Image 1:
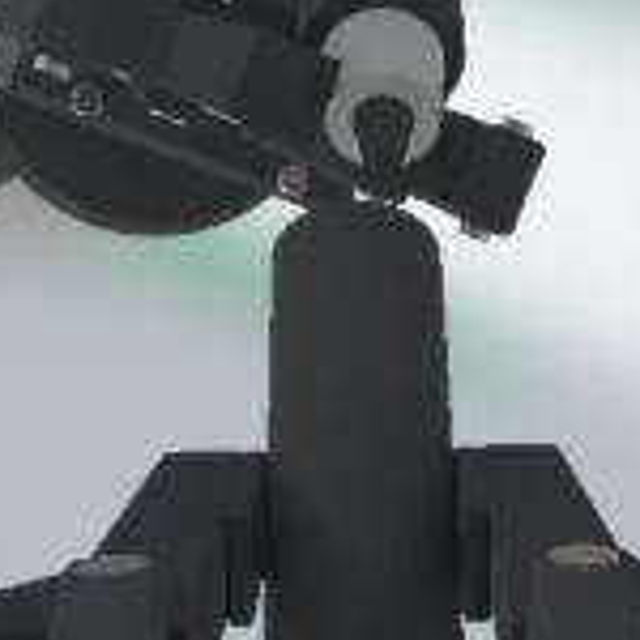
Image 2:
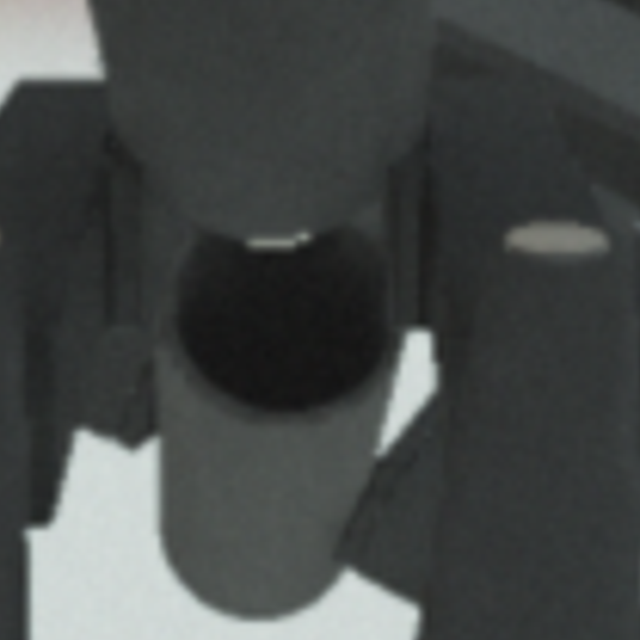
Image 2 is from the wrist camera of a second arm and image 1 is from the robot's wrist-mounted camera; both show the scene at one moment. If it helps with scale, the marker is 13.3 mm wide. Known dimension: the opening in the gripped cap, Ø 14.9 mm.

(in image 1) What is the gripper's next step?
Swing the gripped cap's back end 5.8° closer to the camera, pivoting on its leading end. Move the gripped cap 2.8 mm right and 4.4 mm closer to the camera. Then guide it straight on.

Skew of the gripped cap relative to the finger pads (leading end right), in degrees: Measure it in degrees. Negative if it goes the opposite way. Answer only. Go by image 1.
-0.6

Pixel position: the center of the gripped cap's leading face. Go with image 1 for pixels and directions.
(356, 258)

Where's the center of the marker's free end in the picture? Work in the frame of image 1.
(383, 163)

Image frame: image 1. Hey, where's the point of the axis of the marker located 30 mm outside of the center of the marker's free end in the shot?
(386, 365)

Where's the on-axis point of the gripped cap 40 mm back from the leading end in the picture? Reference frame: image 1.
(362, 594)

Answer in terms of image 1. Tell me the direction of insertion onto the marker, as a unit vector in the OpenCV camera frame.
[-0.01, -0.69, 0.72]

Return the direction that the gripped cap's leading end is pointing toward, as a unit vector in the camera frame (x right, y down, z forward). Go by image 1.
[-0.02, -0.76, 0.65]

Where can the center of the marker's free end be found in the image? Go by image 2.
(275, 186)

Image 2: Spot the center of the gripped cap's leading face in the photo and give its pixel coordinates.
(284, 304)

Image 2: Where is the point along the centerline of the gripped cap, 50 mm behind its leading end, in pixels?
(259, 511)

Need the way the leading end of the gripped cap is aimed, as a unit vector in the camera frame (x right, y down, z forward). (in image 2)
[0.06, -0.45, -0.89]

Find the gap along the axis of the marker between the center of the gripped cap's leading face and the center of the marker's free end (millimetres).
9.7 mm

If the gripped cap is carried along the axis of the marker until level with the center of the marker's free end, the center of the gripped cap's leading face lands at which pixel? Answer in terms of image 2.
(282, 264)

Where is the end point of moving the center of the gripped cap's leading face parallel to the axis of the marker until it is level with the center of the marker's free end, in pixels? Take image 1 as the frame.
(356, 197)
